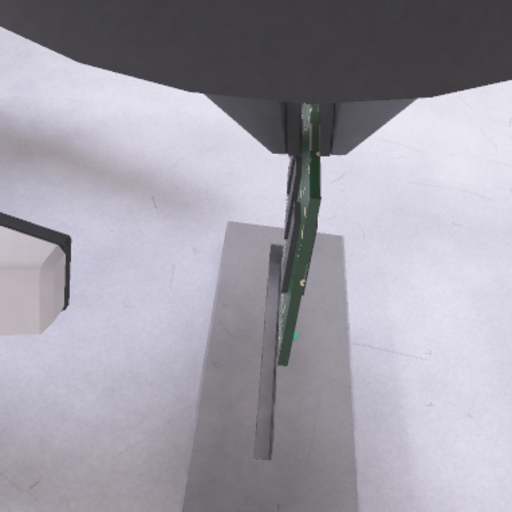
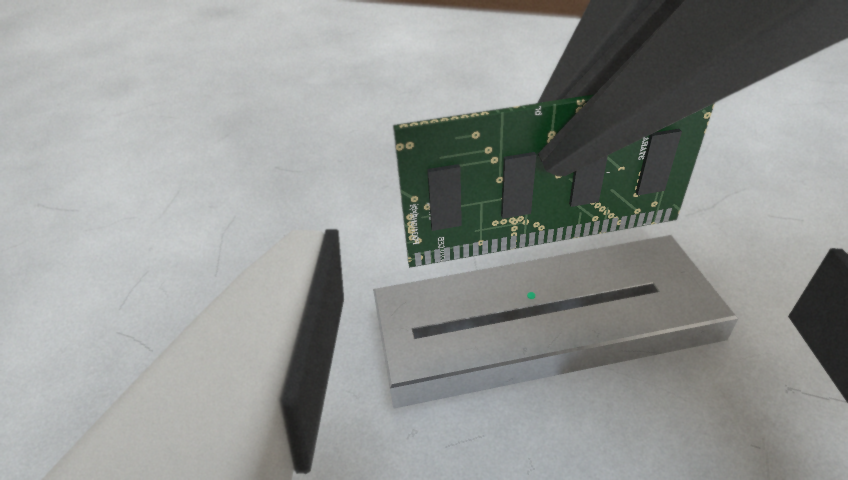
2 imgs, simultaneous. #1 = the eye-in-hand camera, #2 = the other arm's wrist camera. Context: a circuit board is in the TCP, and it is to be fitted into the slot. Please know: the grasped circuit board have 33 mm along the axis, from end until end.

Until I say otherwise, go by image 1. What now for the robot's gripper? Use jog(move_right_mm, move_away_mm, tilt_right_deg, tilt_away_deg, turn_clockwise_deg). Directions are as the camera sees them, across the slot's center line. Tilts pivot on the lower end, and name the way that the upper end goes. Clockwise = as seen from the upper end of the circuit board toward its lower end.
jog(-0.3, 0.0, 0, 0, 0)
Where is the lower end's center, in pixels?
[287, 251]
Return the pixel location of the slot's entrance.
[271, 333]
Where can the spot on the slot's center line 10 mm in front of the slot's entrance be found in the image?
[277, 296]
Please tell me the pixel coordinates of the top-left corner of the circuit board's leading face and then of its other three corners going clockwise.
[287, 172], [294, 173], [287, 363], [277, 361]
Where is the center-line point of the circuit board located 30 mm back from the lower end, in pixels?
[312, 115]
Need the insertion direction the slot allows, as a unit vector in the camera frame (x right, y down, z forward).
[-0.15, 0.86, 0.49]
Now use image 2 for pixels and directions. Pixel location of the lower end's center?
[545, 241]
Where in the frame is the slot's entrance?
[537, 309]
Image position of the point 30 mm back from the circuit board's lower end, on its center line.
[560, 115]
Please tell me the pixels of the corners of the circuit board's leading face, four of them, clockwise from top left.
[412, 262], [668, 216], [672, 221], [413, 267]
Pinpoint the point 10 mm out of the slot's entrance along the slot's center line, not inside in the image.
[540, 280]
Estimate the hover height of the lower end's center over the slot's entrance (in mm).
22 mm
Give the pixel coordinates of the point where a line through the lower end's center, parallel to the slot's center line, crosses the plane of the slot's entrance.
[537, 308]
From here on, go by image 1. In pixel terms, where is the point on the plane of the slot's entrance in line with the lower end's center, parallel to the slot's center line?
[272, 333]
